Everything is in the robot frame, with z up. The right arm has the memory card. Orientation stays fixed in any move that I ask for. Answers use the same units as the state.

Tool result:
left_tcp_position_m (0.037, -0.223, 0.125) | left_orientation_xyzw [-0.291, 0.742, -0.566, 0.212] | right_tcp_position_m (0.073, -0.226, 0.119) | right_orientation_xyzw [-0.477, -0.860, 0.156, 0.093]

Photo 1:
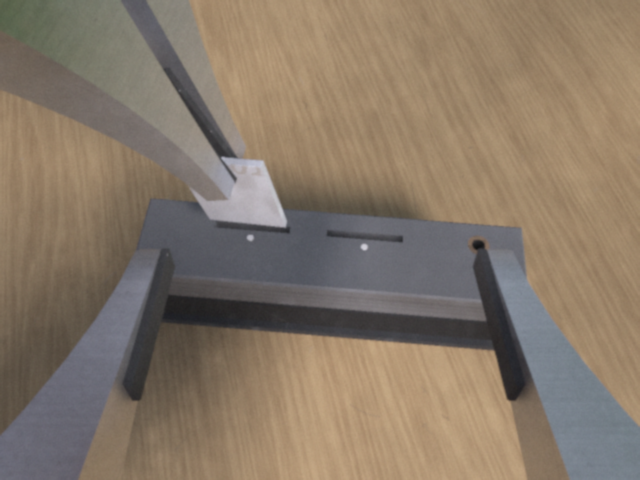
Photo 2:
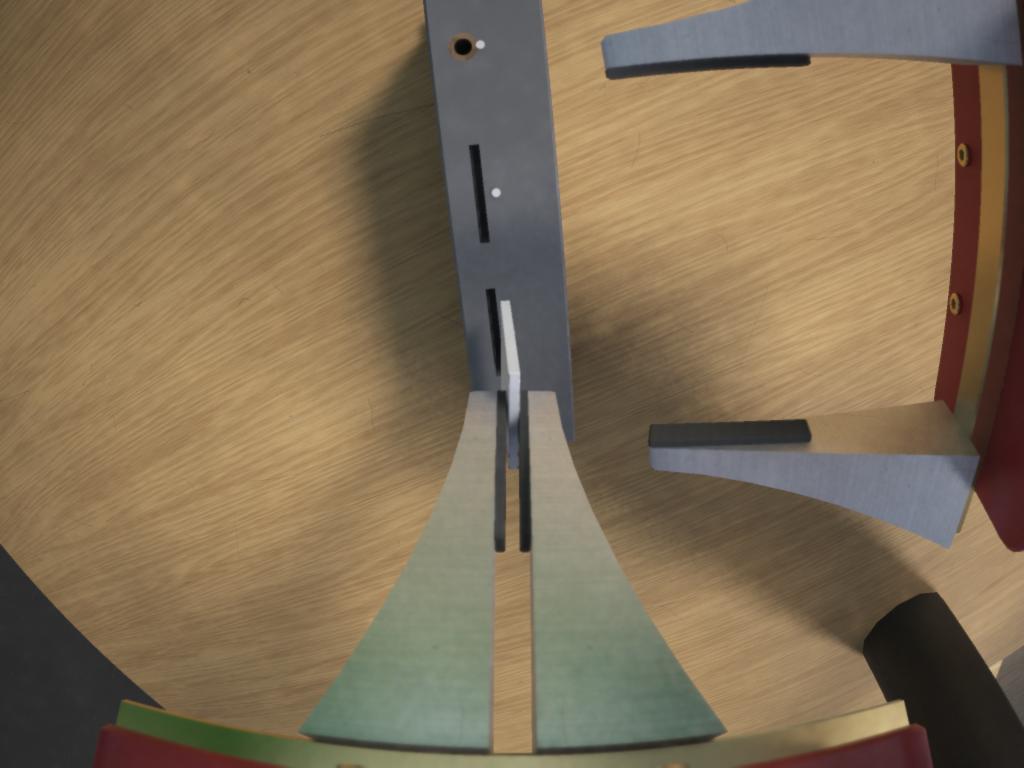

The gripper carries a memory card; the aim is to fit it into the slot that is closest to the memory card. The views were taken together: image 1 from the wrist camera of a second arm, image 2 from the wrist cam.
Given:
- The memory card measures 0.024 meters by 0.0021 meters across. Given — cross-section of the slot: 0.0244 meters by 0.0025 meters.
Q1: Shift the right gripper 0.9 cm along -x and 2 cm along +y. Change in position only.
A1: (-0.009, 0.020, 0.000)
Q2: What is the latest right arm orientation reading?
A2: [-0.477, -0.860, 0.156, 0.093]
